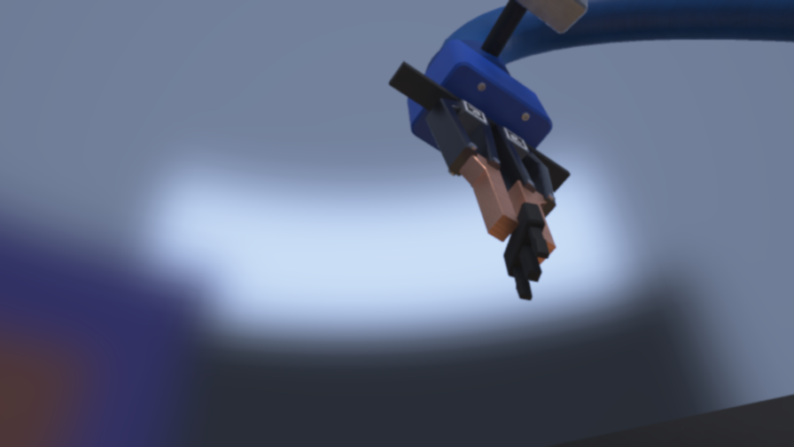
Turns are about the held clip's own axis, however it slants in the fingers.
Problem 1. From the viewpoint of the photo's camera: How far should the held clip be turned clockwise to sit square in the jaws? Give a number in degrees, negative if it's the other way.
22
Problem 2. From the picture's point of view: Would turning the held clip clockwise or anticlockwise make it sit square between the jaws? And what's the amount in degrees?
22 degrees clockwise
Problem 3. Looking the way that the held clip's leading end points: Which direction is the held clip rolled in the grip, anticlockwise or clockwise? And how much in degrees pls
22 degrees clockwise
